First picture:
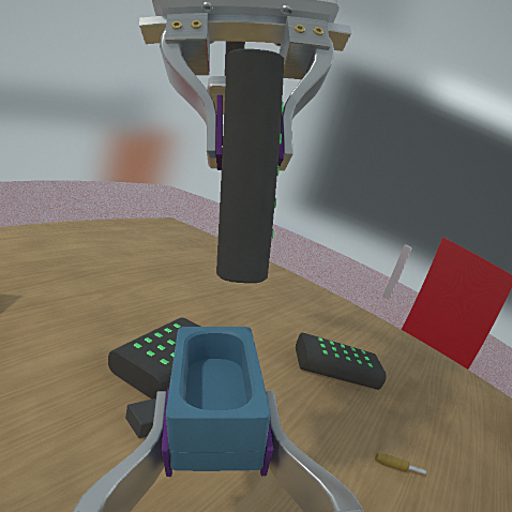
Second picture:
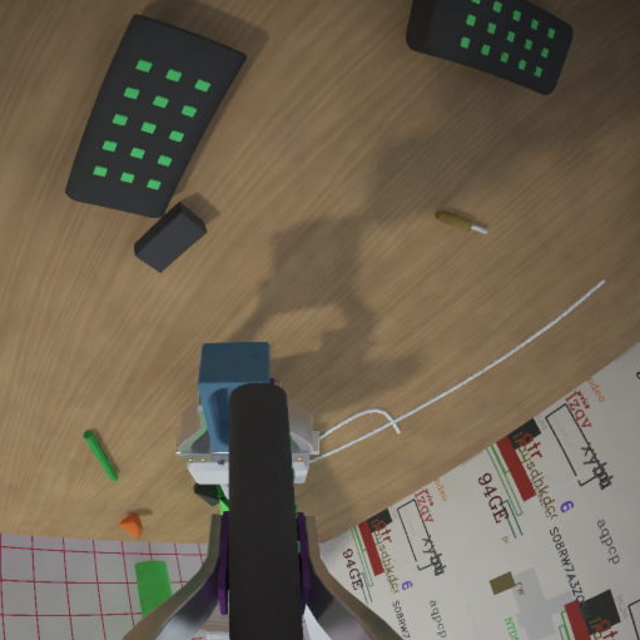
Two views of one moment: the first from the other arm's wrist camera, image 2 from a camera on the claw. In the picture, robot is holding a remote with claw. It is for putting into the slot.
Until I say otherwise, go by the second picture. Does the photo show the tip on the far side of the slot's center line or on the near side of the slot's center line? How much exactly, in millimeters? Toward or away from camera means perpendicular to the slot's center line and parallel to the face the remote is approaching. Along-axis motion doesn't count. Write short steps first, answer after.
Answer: The second picture: tip at (257, 421), slot at (237, 421)
The first picture: tip at (240, 264), slot at (216, 363)
Let g be the gap along the axis, d the offset away from the second picture's camera, and s the offset to the right in the second picture
s ≈ 8.1 mm
In the second picture it looks -0.4 mm out along the axis: 0.83 g + 0.55 d - 0.01 s = -0.4
In the first picture it looks 41.5 mm out along the axis: 0.85 g - 0.53 d - 0.02 s = 41.5
Solving: g = 25.1 mm, d = -38.4 mm
So: near side, 38.4 mm
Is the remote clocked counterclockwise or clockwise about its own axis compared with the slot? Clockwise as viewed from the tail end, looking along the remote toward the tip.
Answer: clockwise
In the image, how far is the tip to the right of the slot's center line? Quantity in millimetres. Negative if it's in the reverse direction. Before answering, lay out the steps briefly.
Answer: Tip at (257, 421), slot at (237, 421)
Gap along the axis ≈ 25.1 mm
Pushed straight in, it lands at (257, 369)
Its miss has a component of 18.4 px right
Scale that way ≈ 2.26 px/mm
Offset = 18.4 / 2.26 = 8.1 mm
So: 8.1
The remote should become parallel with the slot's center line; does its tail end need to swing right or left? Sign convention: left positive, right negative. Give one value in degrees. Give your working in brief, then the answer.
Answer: Tip at (257, 421)
50 mm back along its center line: (261, 552)
If it were straight, that would be at (255, 551)
The difference has a component of 6.1 px right
At about 3.12 px/mm, that's 6.1 / 3.12 = 2.0 mm
Its tail end leans asin(2.0 / 50) = 2° that way, so its tip points left
So: 2
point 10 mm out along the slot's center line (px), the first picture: (216, 338)
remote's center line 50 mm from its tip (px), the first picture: (248, 145)
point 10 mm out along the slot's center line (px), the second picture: (237, 439)
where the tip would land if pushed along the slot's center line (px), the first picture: (238, 318)
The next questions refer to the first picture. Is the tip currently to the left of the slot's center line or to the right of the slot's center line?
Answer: right
